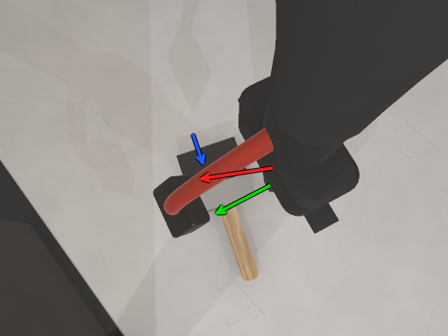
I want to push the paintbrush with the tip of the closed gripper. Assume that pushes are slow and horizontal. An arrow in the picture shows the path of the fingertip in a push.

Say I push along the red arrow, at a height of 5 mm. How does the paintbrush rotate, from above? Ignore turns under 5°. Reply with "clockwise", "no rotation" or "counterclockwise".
counterclockwise
